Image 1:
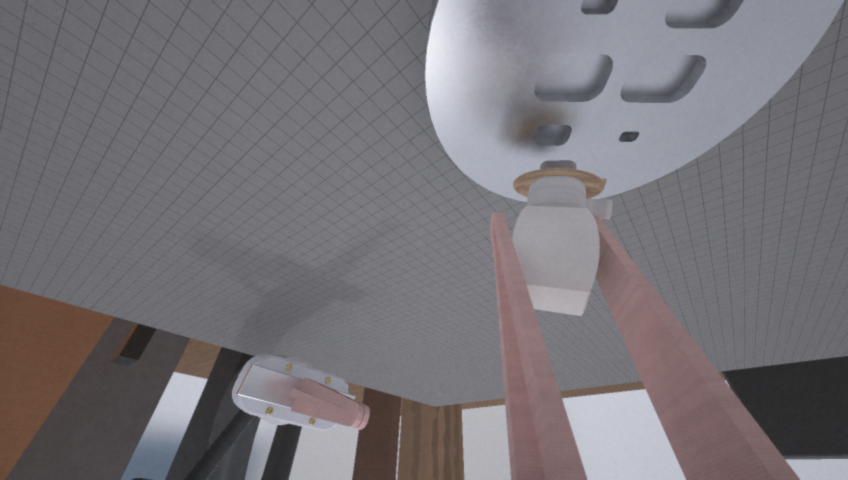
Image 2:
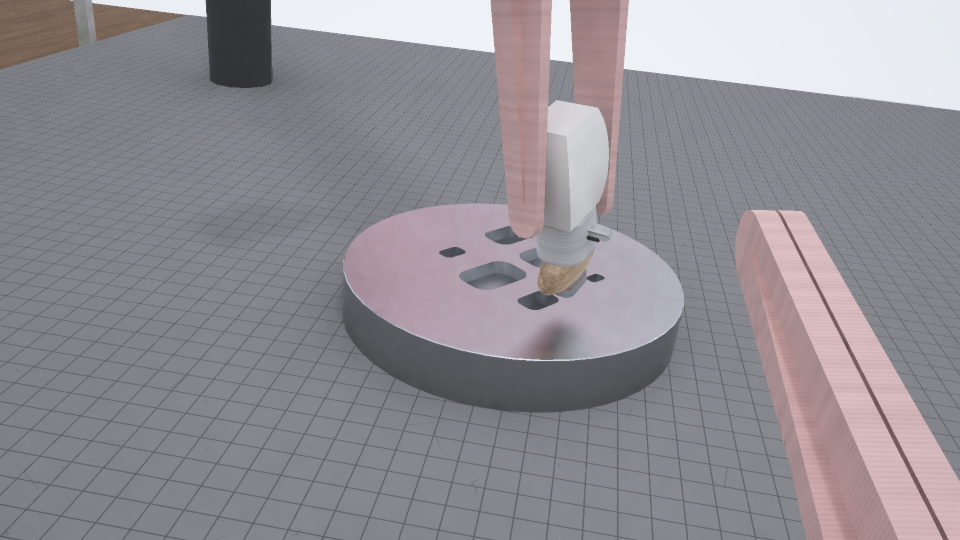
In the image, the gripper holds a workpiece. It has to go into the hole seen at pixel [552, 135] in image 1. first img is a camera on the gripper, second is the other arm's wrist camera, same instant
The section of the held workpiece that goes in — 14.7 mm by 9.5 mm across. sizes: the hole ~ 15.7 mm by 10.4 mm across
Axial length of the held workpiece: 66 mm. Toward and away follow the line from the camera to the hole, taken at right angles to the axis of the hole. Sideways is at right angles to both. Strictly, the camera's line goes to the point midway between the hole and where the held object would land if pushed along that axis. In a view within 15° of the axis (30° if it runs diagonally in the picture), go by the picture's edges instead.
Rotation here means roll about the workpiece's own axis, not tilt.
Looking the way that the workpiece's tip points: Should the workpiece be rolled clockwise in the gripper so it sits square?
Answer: Yes
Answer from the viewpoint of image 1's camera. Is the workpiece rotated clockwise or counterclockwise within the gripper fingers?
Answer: Counterclockwise
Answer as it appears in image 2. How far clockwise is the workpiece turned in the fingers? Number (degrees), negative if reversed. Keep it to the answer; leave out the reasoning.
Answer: -13
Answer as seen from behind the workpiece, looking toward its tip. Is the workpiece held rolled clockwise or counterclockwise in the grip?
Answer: Counterclockwise
